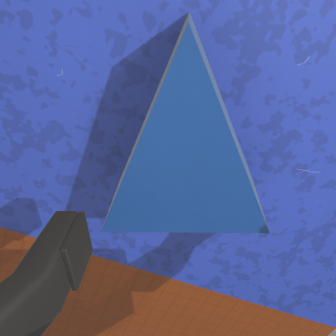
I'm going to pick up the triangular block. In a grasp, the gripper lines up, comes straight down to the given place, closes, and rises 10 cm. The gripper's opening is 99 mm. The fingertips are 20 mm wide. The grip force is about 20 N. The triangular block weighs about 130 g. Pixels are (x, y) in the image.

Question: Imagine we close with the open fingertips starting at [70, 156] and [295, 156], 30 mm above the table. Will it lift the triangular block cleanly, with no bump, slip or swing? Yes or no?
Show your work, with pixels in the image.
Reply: Way in: clear.
The fingers overlap it by 13 mm from their tips.
Width at the pads: 56 mm
Once gripped, the pads press on it about 25° from head-on.
Weight: about 130 g
Center of mass: [187, 153], 3 mm horizontally from the middle of where it's gripped
The pads can hold that.
Answer: Yes
